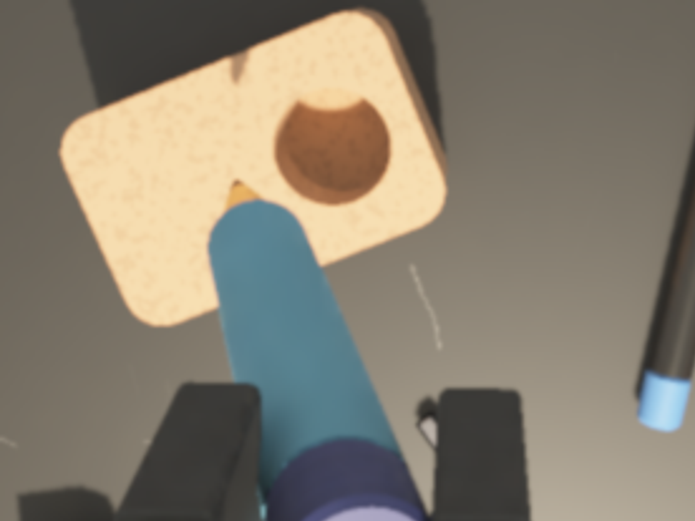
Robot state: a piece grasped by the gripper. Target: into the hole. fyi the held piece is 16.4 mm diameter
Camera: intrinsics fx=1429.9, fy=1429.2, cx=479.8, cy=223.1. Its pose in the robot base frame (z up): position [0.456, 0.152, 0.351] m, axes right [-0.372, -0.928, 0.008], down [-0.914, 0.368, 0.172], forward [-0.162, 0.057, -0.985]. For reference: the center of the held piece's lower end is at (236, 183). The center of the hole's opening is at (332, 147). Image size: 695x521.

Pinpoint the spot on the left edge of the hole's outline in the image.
(272, 147)
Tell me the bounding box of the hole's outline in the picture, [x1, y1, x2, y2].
[272, 87, 391, 206]
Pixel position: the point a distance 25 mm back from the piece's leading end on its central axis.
(249, 223)
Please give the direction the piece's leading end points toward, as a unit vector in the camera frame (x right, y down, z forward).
[-0.25, -0.30, 0.92]
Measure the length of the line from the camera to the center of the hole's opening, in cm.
28.8 cm
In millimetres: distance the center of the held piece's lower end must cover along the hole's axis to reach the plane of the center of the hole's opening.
Unclear when looking along the axis: probably 14 to 44 mm. A look from the side would settle it.
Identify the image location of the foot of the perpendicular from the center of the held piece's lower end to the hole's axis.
(322, 159)
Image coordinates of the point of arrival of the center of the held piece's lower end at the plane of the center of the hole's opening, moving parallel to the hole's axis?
(252, 169)
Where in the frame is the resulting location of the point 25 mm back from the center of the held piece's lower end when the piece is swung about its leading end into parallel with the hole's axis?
(213, 204)
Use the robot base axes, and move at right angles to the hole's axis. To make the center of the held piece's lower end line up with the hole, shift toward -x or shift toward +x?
-x
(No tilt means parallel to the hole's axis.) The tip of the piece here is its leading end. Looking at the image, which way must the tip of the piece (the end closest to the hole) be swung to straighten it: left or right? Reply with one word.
right
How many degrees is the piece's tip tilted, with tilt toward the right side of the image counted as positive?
-14°
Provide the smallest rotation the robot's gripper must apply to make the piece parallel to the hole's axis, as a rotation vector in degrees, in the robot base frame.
[-10, 13, 0]
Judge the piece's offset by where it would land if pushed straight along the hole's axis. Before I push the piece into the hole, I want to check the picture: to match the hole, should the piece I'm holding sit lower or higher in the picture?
higher
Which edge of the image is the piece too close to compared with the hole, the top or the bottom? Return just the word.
bottom
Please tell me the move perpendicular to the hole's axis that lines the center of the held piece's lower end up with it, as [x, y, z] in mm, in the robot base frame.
[-1.9, -16.6, 0.0]
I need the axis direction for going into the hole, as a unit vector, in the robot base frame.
[0.00, 0.00, -1.00]
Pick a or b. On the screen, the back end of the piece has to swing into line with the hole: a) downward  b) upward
b
